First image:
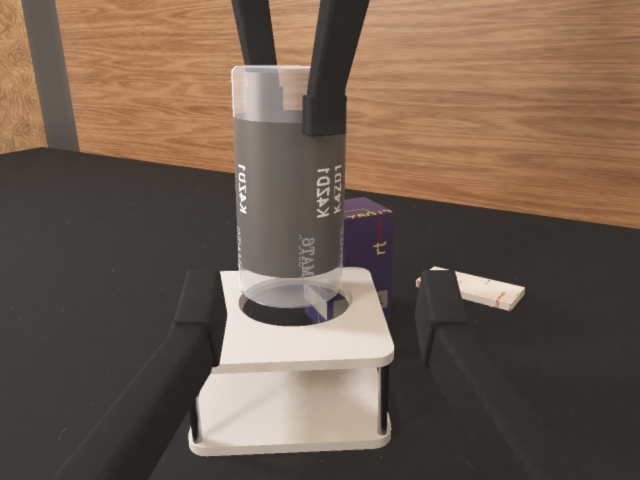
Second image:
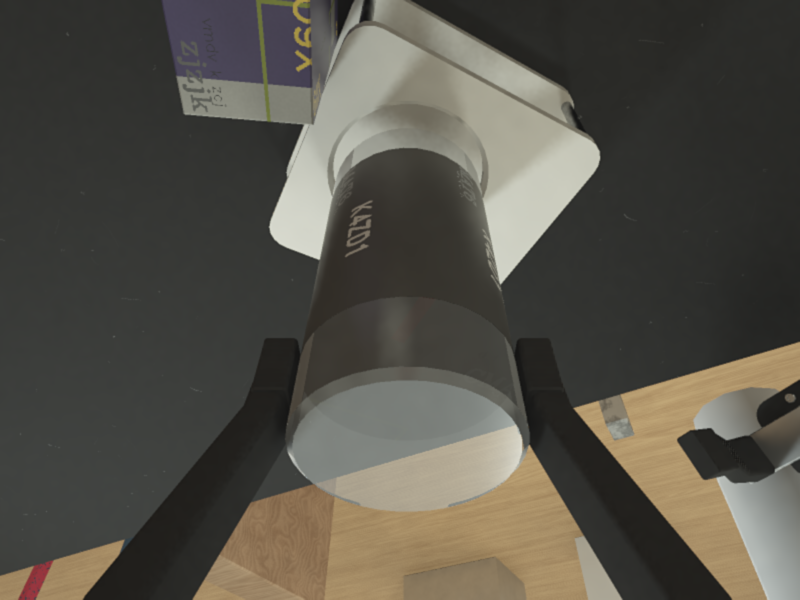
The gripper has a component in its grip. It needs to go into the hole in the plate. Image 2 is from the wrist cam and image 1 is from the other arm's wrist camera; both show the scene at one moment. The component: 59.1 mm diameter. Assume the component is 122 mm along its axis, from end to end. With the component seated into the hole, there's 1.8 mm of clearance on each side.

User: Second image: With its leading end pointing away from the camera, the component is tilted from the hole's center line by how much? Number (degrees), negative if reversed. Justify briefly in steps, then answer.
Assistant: Leading end at [407, 195]
50 mm back along its center line: [407, 271]
If it were straight, that would be at [407, 275]
The difference has a component of 3.7 px towards the camera
At about 2.25 px/mm, that's 3.7 / 2.25 = 1.6 mm
Its back end leans asin(1.6 / 50) = 2° that way, so its leading end points away from the camera
Final answer: 2

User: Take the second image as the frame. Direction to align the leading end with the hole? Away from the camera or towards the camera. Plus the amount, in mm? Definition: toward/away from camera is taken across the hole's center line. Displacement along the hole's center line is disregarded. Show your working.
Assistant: The second image: leading end at [407, 195], hole at [408, 179]
The first image: leading end at [291, 287], hole at [295, 298]
Let g be the gap along the axis, d the offset away from the second image's camera, and s the offset to the right in the second image
s ≈ -0.3 mm
In the second image it looks 6.3 mm out along the axis: 0.51 g + 0.86 d = 6.3
In the first image it looks 6.7 mm out along the axis: 0.9 g - 0.19 d - 0.39 s = 6.7
Solving: g = 7.9 mm, d = 2.7 mm
Final answer: 2.7 mm towards

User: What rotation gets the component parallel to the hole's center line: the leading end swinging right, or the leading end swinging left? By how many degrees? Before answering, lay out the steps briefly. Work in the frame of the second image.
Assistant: Leading end at [407, 195]
50 mm back along its center line: [407, 271]
If it were straight, that would be at [407, 275]
The difference has a component of 0.0 px left
At about 2.94 px/mm, that's 0.0 / 2.94 = 0.0 mm
Its back end leans asin(0.0 / 50) = 0° that way
Final answer: 0°
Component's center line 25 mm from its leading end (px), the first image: [290, 246]
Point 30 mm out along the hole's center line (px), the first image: [294, 250]
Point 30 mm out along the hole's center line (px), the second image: [408, 221]
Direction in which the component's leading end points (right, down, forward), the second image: [0.00, -0.66, 0.75]
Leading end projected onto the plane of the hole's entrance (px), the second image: [407, 185]
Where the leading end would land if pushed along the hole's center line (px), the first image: [291, 299]

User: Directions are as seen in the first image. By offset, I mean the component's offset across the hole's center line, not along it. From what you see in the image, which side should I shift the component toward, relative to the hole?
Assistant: The right
